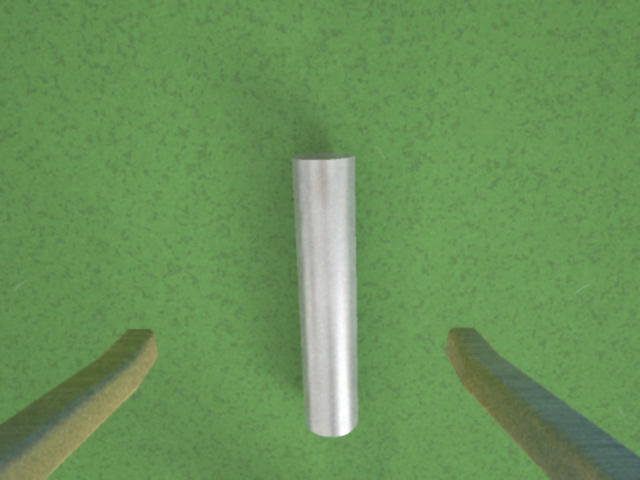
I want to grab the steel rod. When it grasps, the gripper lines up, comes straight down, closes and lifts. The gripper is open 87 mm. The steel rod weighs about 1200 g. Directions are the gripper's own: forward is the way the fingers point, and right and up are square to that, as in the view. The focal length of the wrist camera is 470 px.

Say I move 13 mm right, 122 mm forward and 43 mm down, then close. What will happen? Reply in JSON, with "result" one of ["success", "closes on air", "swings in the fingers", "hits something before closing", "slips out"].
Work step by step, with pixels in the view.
Open fingertips: (255, 305) and (406, 304)
Their height above the table: 26 mm
Way in: clear.
The fingers overlap it by 8 mm from their tips.
They meet a corner or a slope.
That's too steep for friction to hold.
Answer: {"result": "slips out"}

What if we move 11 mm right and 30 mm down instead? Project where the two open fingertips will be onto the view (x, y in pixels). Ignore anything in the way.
(200, 429) and (473, 427)

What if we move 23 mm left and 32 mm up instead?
(60, 240) and (373, 240)

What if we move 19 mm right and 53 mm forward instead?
(245, 279) and (457, 278)

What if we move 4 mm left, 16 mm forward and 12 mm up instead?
(157, 286) and (424, 286)

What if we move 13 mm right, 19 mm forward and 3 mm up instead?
(213, 308) and (471, 307)

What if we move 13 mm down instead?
(160, 382) and (443, 380)

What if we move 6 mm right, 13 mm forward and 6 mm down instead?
(190, 342) and (453, 341)
